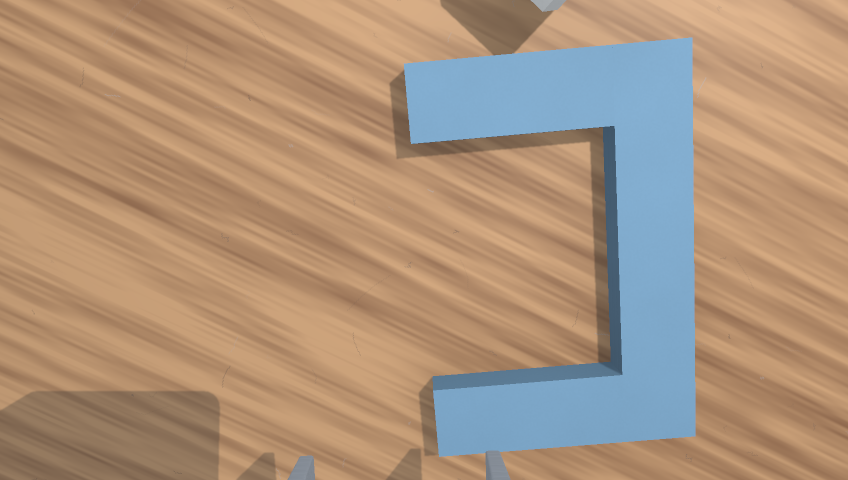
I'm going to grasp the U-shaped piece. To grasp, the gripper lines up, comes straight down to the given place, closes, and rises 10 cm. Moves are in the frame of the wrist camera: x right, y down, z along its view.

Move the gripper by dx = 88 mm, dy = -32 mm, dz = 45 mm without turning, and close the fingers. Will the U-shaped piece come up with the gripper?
Yes.

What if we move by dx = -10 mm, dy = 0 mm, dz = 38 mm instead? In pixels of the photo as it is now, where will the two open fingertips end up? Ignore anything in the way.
(307, 435) and (445, 431)
